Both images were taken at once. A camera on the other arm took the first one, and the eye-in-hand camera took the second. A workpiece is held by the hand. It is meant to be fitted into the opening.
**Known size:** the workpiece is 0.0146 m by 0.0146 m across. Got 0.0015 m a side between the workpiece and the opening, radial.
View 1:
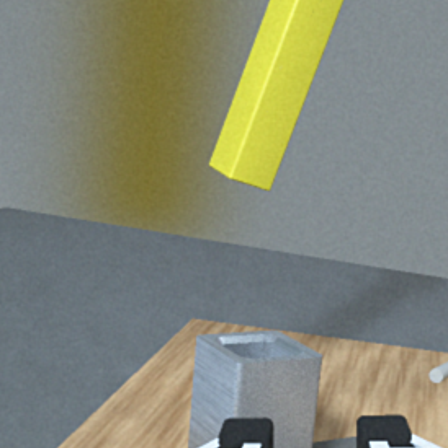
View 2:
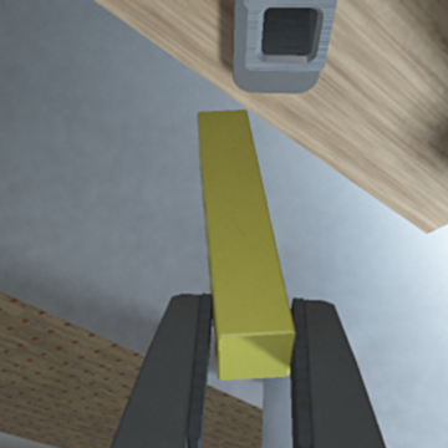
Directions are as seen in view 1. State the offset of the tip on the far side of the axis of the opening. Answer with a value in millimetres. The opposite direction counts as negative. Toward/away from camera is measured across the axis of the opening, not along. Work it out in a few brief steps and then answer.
View 1: tip at (239, 178), opening at (259, 345)
View 2: tip at (222, 132), opening at (288, 35)
Let g be the gap along the axis, d the offset away from view 1's camera, and s the offset to the right in view 1
s ≈ -10.2 mm
In view 1 it looks 48.4 mm out along the axis: 0.96 g + 0.28 d + 0.01 s = 48.4
In view 2 it looks -19.8 mm across the axis (right is positive): -0.81 d + 0.59 s = -19.8
Solving: g = 45.6 mm, d = 17.0 mm
Final answer: 17.0

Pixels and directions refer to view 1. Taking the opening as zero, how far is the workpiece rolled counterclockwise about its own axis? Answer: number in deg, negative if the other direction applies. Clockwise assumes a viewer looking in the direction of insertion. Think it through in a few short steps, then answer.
Across its tip, its midline runs from (219, 172) to (258, 184)
Matched to the opening, that would run from (219, 172) to (258, 184)
So it's rolled about 0°
Final answer: 0
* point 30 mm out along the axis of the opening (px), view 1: (268, 244)
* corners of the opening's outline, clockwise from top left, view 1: (217, 338), (270, 335), (301, 352), (246, 356)
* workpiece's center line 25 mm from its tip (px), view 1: (269, 97)
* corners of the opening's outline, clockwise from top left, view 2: (263, 10), (319, 11), (311, 59), (260, 58)
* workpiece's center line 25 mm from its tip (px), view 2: (229, 181)
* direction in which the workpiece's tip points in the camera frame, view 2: [-0.05, -0.73, 0.68]
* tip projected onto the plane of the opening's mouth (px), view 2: (229, 35)
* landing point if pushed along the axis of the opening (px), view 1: (226, 327)
